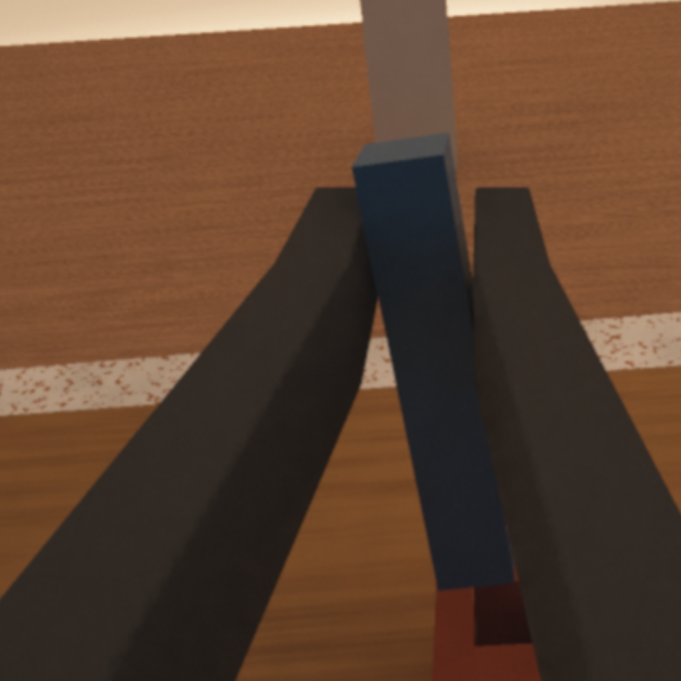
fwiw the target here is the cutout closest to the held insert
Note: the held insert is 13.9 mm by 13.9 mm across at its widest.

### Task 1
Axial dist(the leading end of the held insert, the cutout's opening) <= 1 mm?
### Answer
No

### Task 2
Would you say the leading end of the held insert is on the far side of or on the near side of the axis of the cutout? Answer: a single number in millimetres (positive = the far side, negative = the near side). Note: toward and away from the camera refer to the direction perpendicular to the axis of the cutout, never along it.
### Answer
1
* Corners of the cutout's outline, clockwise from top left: (473, 583), (545, 579), (551, 642), (473, 646)
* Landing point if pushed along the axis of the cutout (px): (481, 611)
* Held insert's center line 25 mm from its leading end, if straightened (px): (469, 455)
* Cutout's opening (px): (511, 611)
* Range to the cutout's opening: 18.6 cm

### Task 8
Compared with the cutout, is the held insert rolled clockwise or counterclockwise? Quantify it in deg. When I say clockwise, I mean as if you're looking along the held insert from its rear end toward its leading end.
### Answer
1 degree clockwise

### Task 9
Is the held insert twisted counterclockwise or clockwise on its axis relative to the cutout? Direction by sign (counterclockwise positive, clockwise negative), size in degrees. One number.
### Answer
-1

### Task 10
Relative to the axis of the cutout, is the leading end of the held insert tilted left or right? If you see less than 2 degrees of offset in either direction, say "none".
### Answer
Right

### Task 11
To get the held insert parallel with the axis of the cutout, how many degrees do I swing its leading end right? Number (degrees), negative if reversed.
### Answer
-5
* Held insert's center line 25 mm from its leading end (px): (456, 445)

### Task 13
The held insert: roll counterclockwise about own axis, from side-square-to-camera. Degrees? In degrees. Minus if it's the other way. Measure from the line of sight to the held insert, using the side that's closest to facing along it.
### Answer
-9

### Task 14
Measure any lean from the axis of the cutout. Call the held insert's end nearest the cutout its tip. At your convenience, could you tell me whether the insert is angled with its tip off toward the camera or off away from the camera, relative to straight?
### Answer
Toward

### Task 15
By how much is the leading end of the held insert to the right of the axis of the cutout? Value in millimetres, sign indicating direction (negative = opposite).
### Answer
-6
